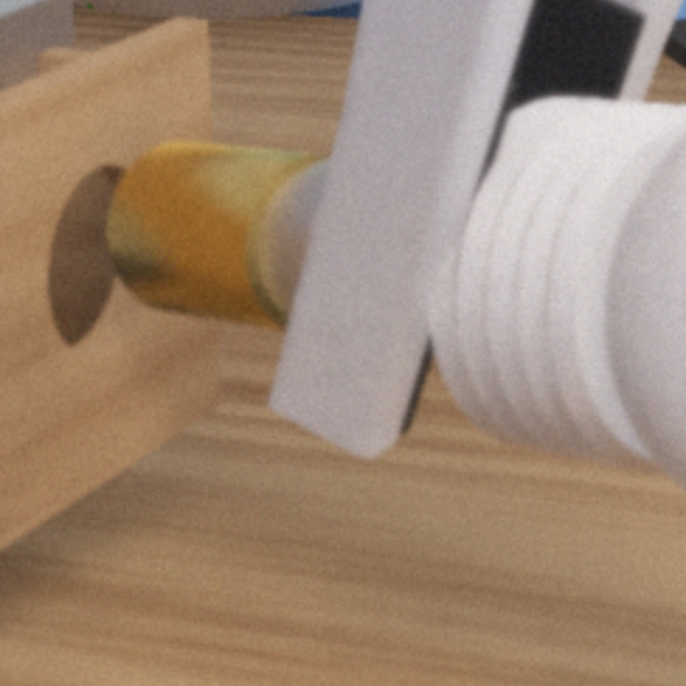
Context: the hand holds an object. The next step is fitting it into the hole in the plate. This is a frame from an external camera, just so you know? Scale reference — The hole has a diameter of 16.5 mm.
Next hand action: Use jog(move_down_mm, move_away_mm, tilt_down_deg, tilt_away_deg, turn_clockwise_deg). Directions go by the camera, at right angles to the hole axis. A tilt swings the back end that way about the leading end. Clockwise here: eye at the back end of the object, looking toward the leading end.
jog(3.8, -0.7, 1, 20, 0)

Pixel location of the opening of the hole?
[101, 260]

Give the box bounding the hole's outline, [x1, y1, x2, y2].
[47, 165, 151, 355]

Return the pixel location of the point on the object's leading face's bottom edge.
[159, 306]

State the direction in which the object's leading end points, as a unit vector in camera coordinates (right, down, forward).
[-0.64, -0.13, 0.76]

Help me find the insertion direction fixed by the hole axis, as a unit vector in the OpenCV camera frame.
[-0.86, -0.16, 0.48]

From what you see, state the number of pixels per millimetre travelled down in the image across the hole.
11.8

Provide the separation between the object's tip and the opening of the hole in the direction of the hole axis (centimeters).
0.59

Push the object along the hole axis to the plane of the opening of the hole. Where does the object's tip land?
[112, 217]

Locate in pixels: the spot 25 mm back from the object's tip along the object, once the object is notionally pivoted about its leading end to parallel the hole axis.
[438, 266]
